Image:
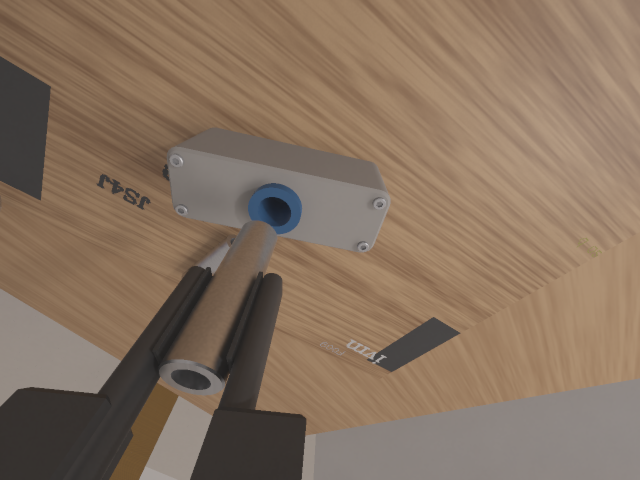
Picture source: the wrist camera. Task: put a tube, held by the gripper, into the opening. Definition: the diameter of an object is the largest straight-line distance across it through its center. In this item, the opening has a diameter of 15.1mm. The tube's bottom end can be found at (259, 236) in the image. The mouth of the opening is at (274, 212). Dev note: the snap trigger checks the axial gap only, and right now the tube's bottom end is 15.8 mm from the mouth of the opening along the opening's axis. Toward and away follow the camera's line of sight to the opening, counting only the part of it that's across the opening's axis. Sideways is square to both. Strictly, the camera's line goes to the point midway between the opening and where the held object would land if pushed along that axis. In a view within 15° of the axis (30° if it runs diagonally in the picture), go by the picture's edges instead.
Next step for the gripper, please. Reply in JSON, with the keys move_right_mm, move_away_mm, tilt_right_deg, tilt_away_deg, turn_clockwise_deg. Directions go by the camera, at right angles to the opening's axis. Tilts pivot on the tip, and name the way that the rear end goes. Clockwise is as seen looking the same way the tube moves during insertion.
{"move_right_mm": 1.9, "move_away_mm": -3.3, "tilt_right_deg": 1, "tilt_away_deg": -1, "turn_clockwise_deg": 0}

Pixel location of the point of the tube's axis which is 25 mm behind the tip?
(237, 281)

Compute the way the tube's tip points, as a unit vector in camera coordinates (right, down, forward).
[0.08, -0.55, 0.83]

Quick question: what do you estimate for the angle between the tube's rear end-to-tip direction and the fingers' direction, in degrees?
2

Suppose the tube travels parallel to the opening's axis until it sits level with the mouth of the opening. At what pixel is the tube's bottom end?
(267, 216)

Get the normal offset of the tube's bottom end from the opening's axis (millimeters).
3.8
